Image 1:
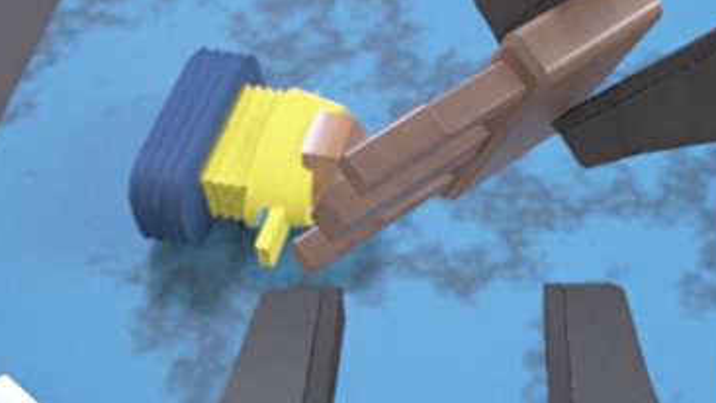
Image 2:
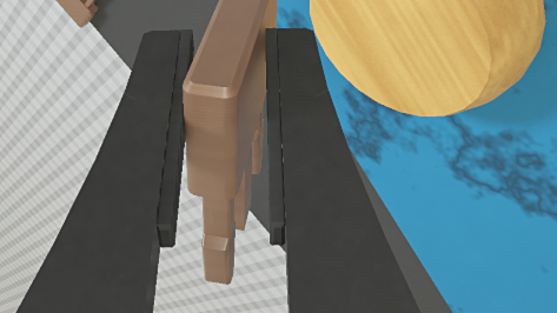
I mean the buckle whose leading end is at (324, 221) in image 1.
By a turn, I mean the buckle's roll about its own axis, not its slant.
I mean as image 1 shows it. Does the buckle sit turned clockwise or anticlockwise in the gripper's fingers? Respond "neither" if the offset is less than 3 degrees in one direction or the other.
Anticlockwise

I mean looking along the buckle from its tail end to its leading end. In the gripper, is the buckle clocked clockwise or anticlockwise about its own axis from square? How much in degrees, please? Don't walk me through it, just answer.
Clockwise, 11 degrees

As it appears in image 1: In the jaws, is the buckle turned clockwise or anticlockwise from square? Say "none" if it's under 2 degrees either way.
Anticlockwise

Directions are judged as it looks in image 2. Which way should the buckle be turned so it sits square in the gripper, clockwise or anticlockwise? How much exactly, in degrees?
Anticlockwise, 11 degrees

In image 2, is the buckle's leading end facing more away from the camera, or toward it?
Away
